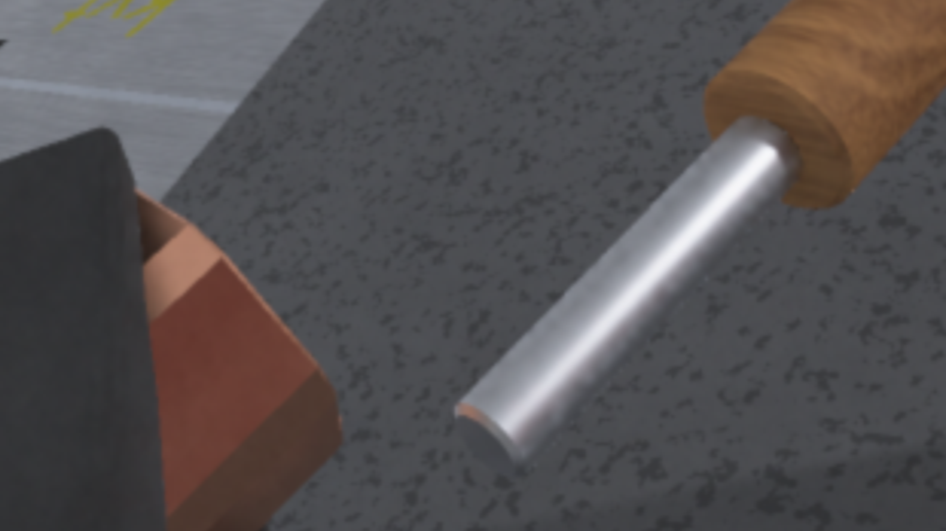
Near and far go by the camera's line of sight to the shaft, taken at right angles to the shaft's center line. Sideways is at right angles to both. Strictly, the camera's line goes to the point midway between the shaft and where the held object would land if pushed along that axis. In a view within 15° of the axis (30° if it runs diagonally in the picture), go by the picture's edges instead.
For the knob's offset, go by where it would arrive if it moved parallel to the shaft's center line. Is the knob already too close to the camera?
No
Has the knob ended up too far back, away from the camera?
Yes
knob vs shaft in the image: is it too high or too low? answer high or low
high
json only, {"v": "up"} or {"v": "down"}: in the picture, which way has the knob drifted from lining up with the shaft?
{"v": "up"}
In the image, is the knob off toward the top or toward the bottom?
Top
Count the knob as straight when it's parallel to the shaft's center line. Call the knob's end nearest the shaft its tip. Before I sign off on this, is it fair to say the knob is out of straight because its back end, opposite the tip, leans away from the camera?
Yes
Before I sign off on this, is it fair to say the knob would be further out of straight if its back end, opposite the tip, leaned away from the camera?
Yes
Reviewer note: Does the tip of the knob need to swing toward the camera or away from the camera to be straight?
The tip needs to swing 7° away from the camera.
